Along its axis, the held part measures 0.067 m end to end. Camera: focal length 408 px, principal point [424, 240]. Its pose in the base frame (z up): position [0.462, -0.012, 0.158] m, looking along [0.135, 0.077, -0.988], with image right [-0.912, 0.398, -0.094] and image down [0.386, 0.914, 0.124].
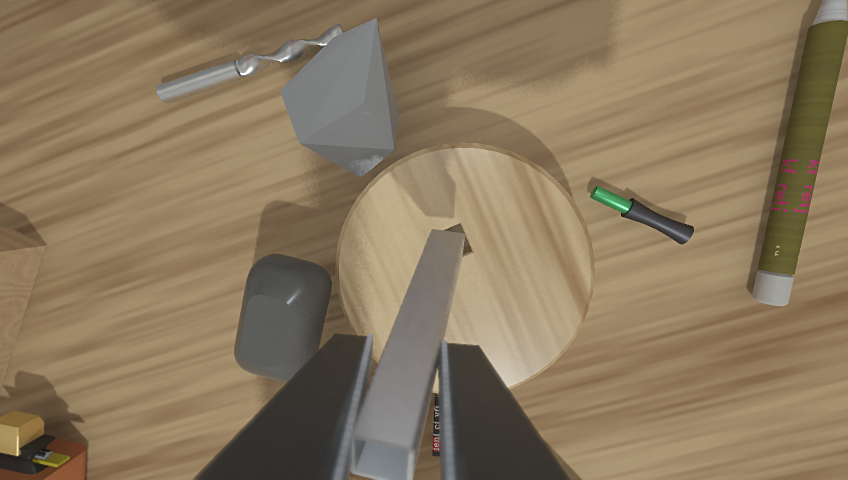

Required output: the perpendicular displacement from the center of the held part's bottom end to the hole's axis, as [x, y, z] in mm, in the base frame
[-0.5, 2.0, 0.0]
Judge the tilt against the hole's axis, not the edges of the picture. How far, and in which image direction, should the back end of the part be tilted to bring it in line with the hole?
6.3° to the right
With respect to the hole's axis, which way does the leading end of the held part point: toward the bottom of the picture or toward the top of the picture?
Up
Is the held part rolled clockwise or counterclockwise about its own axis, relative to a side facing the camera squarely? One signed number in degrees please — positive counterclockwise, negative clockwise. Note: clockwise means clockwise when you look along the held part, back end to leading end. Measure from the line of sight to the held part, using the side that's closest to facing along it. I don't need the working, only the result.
9.5
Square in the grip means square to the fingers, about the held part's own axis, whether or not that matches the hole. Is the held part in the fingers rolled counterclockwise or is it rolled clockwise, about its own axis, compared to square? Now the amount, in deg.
Counterclockwise, 1.3 degrees
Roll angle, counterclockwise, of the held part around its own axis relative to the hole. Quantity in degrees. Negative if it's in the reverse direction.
-30.4
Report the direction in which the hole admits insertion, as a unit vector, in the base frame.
[0.00, 0.00, -1.00]
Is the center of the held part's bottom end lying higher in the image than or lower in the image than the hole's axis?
Higher
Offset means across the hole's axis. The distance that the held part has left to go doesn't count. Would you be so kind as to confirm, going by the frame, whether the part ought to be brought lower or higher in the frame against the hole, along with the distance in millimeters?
Lower, 1.6 mm
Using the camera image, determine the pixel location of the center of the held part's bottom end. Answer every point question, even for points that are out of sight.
[446, 246]
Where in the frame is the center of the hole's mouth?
[452, 243]
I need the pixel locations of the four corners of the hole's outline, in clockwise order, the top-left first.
[431, 235], [460, 223], [472, 251], [443, 263]
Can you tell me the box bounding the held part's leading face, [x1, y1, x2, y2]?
[428, 228, 465, 263]
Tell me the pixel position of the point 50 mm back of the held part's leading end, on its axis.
[407, 375]
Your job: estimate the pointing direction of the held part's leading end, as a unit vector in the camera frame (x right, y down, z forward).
[0.20, -0.47, 0.86]
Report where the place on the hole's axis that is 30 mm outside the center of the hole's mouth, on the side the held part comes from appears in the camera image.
[449, 258]
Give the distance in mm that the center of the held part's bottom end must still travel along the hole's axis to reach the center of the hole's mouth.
Hard to tell when looking along the axis: probably 7 to 22 mm. A side view would settle it.
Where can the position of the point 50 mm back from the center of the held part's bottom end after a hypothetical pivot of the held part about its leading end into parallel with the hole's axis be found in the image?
[435, 286]
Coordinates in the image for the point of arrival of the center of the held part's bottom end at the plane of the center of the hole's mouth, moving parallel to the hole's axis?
[448, 238]
